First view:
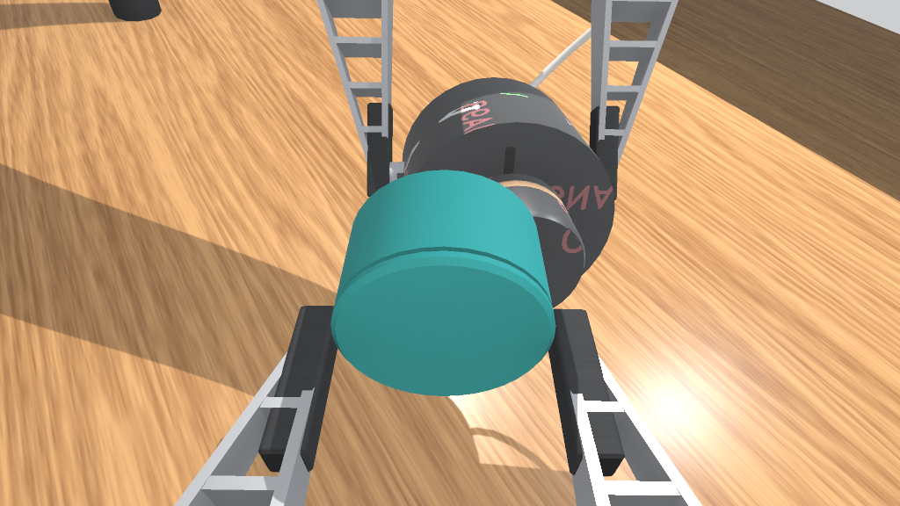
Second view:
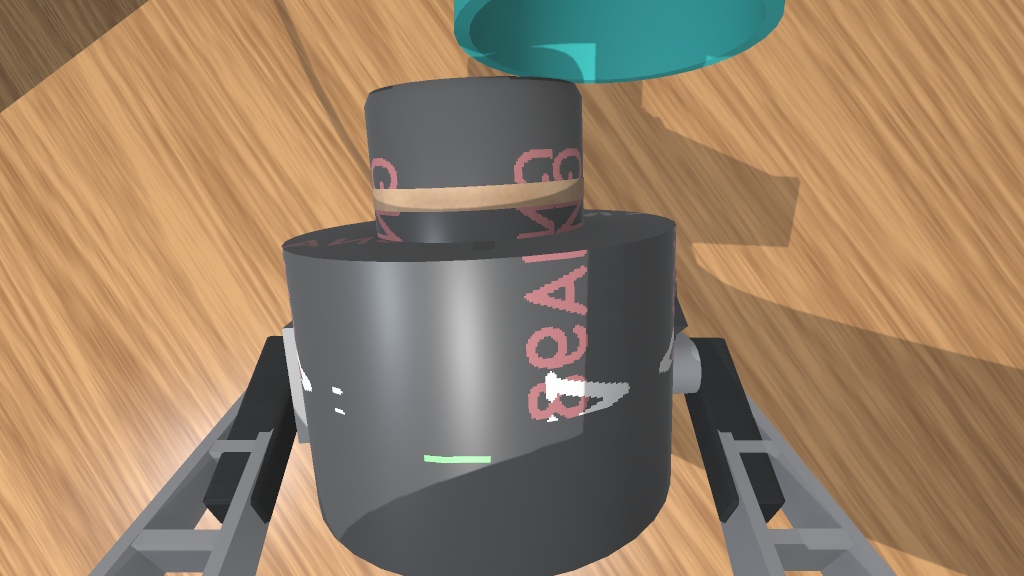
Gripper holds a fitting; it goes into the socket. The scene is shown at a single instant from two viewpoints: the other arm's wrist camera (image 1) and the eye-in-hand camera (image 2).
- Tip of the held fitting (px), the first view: x=520, y=271
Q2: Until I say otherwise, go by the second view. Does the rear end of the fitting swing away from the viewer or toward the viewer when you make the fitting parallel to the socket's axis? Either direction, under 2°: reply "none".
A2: Toward
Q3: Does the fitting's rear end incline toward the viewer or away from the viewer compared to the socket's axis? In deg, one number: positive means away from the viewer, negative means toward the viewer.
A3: 9
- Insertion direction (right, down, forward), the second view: [0.01, -1.00, -0.07]
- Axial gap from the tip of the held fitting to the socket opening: 4.1 mm
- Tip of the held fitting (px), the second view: x=473, y=92
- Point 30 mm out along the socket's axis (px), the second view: x=605, y=272
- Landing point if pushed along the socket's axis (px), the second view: x=473, y=63
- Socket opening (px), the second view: x=610, y=36
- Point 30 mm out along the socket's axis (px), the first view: x=445, y=169
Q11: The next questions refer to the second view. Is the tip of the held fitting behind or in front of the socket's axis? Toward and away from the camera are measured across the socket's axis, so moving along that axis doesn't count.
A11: Behind
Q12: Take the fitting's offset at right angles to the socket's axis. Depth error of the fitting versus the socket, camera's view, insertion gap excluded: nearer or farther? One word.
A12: farther
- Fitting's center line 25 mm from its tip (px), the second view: x=483, y=259
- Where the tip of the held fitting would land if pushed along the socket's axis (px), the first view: x=522, y=284
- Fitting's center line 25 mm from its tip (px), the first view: x=503, y=217
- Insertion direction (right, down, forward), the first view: [-0.01, 0.69, -0.72]
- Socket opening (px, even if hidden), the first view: x=444, y=248
